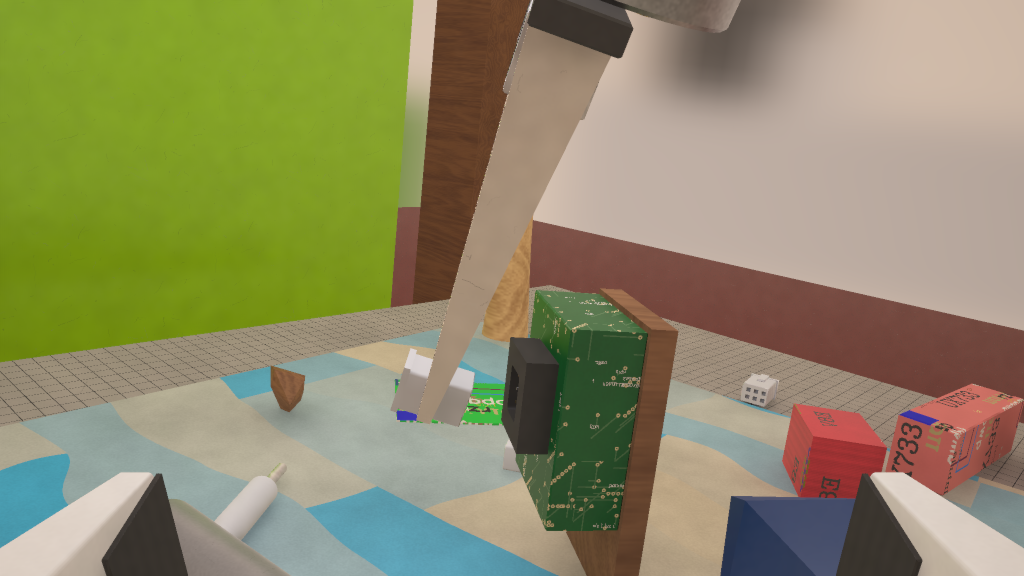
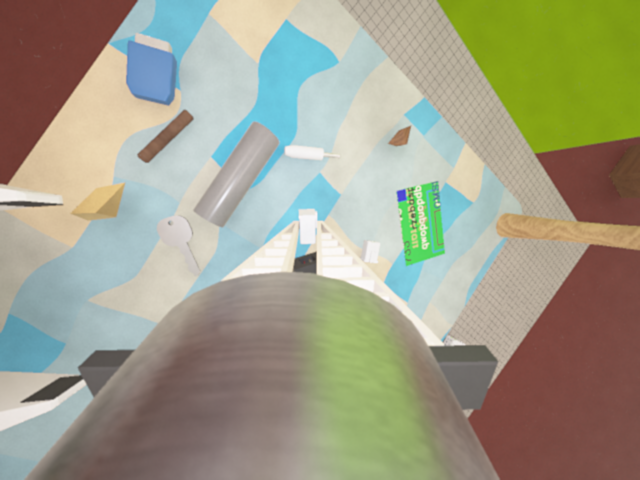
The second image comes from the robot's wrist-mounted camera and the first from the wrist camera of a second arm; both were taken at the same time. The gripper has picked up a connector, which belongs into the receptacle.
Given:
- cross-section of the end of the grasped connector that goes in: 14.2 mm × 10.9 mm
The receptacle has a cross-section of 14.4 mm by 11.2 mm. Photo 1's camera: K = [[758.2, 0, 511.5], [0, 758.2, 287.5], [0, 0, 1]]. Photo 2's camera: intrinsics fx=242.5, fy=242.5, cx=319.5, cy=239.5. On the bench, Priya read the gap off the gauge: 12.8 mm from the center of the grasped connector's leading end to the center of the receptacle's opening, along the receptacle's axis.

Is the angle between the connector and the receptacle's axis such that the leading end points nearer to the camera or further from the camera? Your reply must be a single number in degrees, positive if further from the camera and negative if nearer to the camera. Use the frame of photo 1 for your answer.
-3.9
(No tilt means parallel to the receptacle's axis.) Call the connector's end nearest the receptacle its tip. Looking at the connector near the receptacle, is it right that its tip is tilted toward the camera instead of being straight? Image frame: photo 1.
Yes
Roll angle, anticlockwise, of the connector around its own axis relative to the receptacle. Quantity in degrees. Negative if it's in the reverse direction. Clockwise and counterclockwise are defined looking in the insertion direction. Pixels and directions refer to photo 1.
-13.3
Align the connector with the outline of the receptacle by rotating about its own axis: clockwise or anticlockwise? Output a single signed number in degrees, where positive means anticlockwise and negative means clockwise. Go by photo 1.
13.3
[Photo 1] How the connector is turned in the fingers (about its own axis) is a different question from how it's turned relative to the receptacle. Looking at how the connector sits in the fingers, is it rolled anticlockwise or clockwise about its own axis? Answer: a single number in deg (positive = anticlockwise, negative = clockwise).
4.3
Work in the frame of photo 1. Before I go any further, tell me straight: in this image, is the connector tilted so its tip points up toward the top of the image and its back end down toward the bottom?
No
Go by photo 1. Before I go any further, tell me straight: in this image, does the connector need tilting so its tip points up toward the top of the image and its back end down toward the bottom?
Yes
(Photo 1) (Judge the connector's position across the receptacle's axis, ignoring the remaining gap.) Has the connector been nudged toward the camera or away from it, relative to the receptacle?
Away from it
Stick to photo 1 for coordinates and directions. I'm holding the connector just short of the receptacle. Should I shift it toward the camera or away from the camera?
I should shift it toward the camera.
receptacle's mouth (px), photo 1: (513, 393)
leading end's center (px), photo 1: (467, 399)
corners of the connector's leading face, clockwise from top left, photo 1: (475, 371), (472, 390), (458, 428), (461, 408)
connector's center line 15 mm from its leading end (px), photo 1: (419, 385)
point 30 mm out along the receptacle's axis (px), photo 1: (412, 390)
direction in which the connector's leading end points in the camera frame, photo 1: [0.94, 0.31, 0.10]
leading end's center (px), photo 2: (307, 239)
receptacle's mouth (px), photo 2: (307, 259)
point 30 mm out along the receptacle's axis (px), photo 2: (297, 219)
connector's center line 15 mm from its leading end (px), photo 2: (307, 220)
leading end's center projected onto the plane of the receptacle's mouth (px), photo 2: (311, 256)
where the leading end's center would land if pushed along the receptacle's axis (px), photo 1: (508, 401)
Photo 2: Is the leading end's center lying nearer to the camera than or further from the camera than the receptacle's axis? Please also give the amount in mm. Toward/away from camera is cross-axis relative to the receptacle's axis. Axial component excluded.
5 mm further
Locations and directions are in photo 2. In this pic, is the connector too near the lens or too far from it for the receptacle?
Too far
